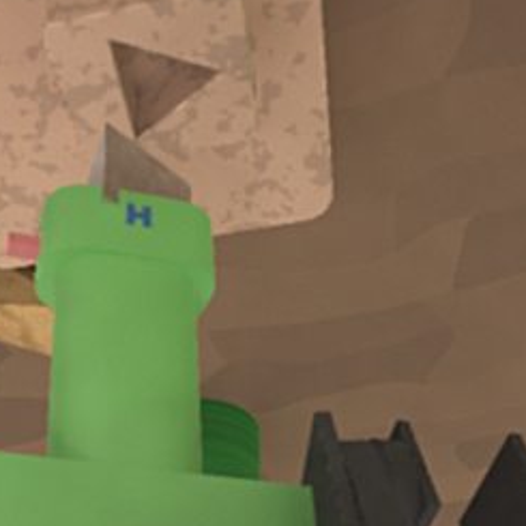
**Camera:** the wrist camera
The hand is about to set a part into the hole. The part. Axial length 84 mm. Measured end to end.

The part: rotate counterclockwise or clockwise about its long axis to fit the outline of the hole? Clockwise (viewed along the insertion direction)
Counterclockwise
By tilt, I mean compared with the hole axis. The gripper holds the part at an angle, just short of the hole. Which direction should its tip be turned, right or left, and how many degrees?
Right, 2 degrees
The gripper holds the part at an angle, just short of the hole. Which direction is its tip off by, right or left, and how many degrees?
Left, 2 degrees
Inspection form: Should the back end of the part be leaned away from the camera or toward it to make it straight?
The back end should be leaned 7° toward the camera.
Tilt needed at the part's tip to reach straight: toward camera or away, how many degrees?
Away, 7°
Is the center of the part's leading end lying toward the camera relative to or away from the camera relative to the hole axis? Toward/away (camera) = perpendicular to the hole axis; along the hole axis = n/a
Away
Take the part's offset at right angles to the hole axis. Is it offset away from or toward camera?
Away
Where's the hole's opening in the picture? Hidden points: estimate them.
(155, 86)
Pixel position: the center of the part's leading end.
(125, 170)
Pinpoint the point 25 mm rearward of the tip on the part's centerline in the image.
(124, 300)
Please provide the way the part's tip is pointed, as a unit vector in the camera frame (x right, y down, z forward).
[0.00, -0.89, 0.45]
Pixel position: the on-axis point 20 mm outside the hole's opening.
(154, 165)
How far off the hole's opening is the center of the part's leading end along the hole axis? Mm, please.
17.7 mm
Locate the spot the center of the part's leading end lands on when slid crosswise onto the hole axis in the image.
(154, 155)
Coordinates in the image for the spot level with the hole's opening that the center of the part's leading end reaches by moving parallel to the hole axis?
(128, 101)
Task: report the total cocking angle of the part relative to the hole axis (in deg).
8
